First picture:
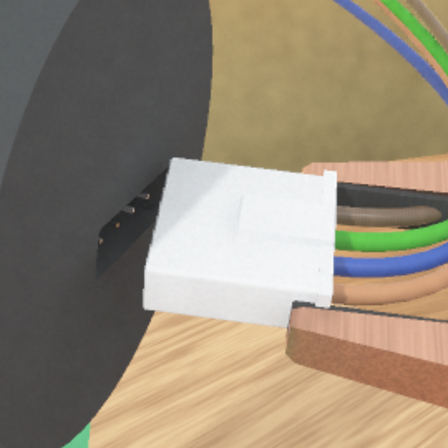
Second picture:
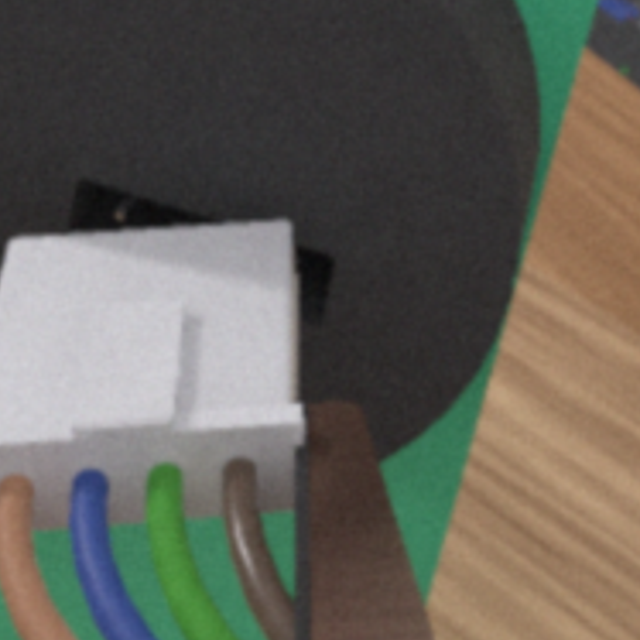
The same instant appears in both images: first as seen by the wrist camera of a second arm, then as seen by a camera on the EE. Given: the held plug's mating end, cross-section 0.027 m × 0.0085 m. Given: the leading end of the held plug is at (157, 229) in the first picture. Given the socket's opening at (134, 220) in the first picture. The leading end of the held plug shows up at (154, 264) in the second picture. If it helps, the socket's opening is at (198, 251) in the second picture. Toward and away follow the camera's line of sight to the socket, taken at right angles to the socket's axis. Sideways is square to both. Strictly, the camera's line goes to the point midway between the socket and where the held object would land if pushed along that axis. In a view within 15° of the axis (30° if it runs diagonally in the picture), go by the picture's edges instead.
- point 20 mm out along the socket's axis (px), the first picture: (254, 256)
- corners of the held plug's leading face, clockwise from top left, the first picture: (171, 154), (168, 196), (142, 311), (144, 268)
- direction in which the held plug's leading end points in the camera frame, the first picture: [-0.99, -0.13, 0.04]
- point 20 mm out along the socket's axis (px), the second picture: (126, 394)
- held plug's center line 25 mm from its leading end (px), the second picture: (129, 466)
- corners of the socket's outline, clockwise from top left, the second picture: (77, 176), (337, 256), (320, 327), (65, 247)
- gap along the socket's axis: 5 mm
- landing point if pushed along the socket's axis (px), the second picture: (171, 232)
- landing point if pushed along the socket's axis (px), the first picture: (127, 220)
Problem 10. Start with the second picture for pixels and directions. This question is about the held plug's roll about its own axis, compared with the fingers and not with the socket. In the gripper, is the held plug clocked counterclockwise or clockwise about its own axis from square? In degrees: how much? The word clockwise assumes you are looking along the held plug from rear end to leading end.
0°
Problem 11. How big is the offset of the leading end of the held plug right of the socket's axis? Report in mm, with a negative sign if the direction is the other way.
-3
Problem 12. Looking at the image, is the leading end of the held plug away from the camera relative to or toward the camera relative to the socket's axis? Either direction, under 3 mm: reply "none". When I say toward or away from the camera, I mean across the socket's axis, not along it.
none
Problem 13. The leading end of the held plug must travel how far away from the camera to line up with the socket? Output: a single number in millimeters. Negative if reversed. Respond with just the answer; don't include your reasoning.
1
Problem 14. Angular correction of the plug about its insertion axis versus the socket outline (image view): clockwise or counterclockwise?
clockwise
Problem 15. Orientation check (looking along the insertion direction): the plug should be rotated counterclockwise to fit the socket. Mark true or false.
False
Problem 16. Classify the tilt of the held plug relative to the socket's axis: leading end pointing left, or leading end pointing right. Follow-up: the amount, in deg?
left, 14°
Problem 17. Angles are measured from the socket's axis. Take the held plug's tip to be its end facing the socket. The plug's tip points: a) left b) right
a
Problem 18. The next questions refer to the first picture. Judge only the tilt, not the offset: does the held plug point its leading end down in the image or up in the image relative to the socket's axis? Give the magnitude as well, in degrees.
down, 9°
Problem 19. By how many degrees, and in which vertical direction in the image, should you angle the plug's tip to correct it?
9° up
